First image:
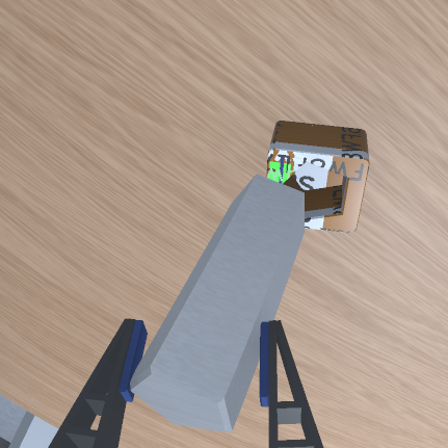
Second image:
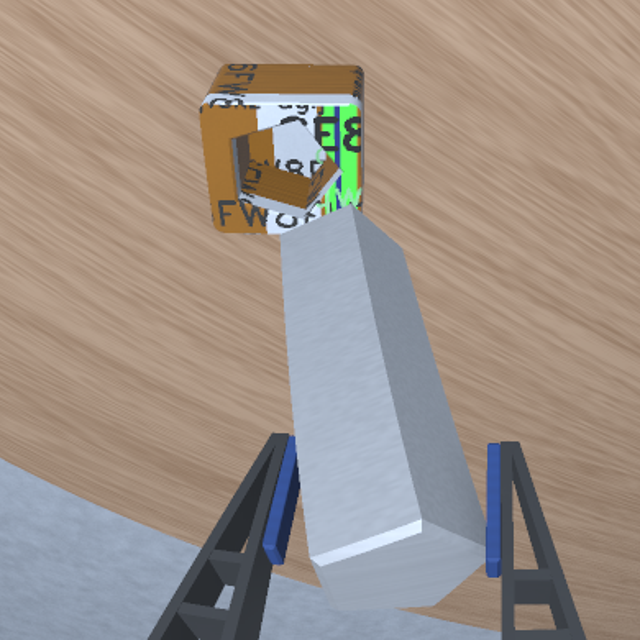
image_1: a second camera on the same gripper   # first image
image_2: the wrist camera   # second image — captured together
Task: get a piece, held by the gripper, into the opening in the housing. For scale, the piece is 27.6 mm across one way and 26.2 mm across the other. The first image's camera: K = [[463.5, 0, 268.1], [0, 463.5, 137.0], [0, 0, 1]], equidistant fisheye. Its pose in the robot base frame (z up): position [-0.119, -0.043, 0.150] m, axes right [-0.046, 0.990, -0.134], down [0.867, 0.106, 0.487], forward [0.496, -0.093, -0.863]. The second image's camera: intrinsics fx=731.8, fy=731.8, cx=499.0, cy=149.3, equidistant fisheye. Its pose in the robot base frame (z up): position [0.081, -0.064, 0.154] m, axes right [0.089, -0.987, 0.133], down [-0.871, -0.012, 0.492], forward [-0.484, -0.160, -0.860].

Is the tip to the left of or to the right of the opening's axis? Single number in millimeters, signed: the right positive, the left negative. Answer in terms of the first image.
-14.7
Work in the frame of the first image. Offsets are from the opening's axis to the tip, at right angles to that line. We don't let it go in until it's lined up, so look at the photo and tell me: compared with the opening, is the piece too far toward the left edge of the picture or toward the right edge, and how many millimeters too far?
Toward the left edge, 14.7 mm
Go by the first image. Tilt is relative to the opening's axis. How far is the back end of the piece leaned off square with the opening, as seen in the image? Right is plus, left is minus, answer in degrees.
-8.2°
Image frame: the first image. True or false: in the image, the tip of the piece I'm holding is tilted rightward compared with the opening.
True
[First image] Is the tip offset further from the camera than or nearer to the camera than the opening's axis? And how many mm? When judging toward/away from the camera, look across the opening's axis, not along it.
nearer, 7.6 mm
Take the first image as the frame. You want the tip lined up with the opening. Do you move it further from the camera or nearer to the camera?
further
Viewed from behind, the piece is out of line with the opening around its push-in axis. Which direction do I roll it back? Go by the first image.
Clockwise
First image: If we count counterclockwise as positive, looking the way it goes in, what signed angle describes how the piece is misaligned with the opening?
5.1°
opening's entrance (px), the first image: (314, 193)
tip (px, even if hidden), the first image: (272, 206)
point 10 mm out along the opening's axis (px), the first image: (313, 209)
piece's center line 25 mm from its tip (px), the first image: (250, 254)
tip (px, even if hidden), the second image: (337, 254)
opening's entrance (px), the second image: (282, 172)
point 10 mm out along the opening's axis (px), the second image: (277, 195)
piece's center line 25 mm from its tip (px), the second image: (350, 330)
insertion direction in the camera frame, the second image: [-0.13, -0.49, 0.86]
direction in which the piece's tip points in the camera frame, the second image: [-0.27, -0.48, 0.83]
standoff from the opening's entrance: 21.4 mm
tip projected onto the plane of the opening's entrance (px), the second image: (342, 201)
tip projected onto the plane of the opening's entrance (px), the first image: (279, 172)
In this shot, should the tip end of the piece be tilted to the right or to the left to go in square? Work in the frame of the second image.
It should be tilted to the right.
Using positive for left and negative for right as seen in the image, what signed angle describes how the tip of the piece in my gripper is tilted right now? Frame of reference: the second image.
8.0°
